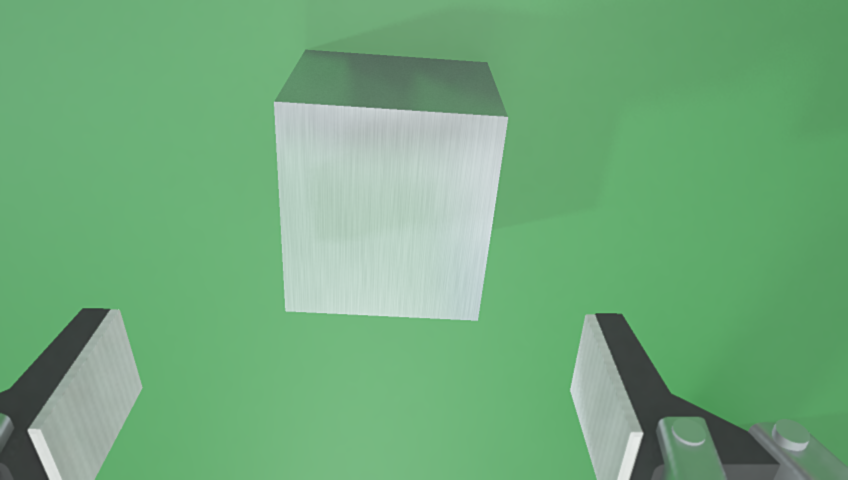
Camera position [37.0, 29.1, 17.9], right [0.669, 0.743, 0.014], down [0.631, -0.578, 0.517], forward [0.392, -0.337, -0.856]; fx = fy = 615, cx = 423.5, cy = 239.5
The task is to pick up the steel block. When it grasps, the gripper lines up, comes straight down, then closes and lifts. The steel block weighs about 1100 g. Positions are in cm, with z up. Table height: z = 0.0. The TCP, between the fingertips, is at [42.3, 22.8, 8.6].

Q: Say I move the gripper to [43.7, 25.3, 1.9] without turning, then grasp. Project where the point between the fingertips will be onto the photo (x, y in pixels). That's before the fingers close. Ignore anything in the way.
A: [474, 174]

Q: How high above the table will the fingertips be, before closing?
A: 1.9 cm

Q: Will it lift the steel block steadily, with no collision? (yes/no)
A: no

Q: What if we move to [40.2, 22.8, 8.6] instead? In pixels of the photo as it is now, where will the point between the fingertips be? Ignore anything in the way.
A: [275, 287]

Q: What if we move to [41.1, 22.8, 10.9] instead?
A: [290, 404]
